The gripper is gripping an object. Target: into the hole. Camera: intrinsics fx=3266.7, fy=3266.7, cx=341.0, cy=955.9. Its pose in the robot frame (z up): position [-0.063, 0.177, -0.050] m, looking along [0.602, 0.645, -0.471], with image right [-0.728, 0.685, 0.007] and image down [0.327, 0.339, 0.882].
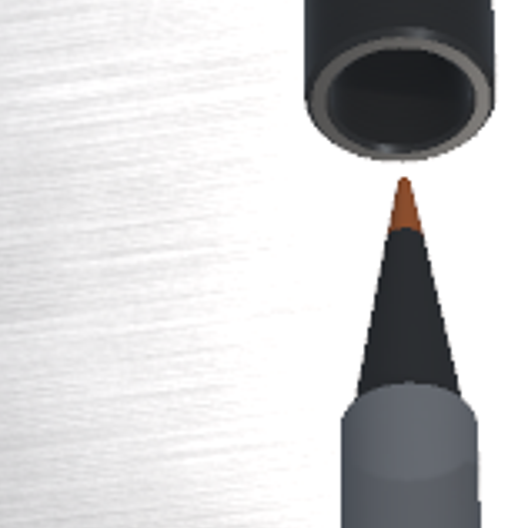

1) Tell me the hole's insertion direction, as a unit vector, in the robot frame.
[0.00, 0.00, -1.00]
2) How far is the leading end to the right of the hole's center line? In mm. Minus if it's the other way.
0.1
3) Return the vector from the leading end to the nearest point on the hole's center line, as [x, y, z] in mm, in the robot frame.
[0.1, -0.1, 0.0]
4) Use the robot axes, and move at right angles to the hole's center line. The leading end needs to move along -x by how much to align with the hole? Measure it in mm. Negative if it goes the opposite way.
-0.1
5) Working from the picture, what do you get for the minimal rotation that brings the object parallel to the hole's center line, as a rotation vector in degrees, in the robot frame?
[0, 0, 0]
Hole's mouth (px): (400,101)
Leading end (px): (404,181)
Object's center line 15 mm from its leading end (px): (408,389)
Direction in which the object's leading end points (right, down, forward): [-0.01, -0.88, 0.47]
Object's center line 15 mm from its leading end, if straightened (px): (408,389)
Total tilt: 0.1°
